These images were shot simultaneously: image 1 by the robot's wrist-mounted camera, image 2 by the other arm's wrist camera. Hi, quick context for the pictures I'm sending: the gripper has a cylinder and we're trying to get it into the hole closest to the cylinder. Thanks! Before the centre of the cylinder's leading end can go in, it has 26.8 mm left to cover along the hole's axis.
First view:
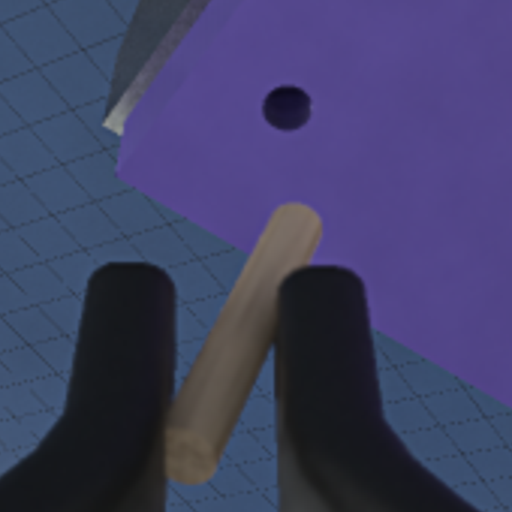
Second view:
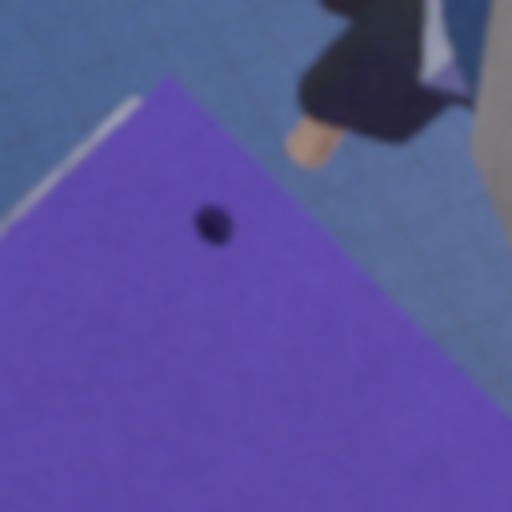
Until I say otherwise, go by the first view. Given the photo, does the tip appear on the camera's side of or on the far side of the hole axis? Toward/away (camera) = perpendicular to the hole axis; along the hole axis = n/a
camera's side

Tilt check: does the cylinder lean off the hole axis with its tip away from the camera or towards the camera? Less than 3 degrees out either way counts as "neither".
neither

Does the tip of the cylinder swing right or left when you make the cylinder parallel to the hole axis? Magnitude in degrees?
left, 16 degrees

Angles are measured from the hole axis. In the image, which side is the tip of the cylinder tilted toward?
Right

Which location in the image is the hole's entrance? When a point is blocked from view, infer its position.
[287, 108]

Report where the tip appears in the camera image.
[296, 226]

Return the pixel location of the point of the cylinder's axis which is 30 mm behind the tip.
[190, 441]

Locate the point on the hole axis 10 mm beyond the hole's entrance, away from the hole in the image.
[290, 152]

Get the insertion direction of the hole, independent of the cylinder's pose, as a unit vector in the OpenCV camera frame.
[0.00, -0.46, 0.89]

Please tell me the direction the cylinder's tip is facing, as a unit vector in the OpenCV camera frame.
[0.28, -0.44, 0.85]

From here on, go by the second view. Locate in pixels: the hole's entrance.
[214, 224]

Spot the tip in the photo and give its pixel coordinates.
[307, 150]

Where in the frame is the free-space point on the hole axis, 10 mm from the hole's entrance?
[243, 197]

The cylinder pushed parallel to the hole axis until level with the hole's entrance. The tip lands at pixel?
[225, 227]

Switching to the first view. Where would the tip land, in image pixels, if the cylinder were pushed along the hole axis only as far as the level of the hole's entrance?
[287, 96]

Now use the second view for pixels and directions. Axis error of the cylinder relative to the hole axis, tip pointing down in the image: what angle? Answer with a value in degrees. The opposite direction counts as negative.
16
